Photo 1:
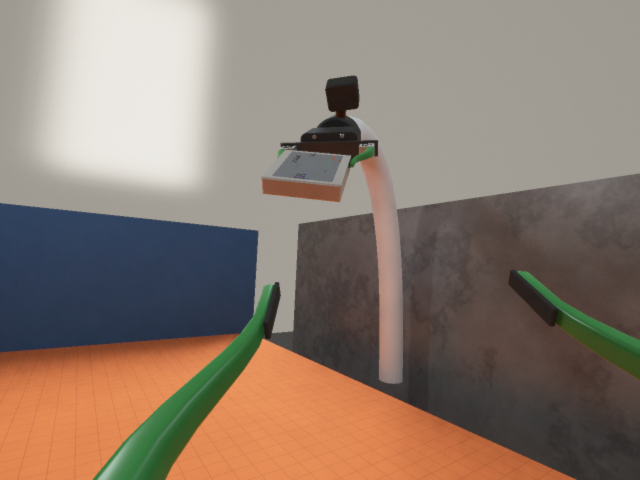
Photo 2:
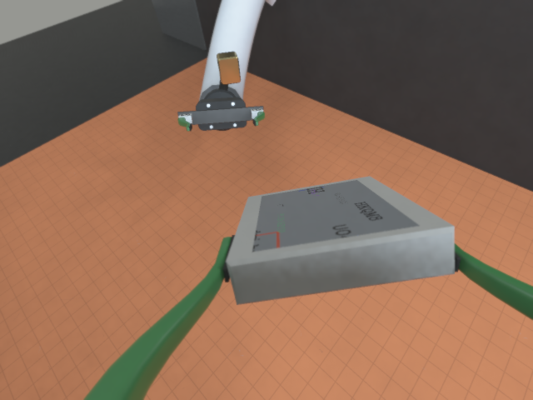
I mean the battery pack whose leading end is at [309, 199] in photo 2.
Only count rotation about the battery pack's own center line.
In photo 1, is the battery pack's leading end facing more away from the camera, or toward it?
toward
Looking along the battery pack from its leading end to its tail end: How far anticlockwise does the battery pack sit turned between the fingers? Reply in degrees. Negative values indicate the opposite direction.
-6.5
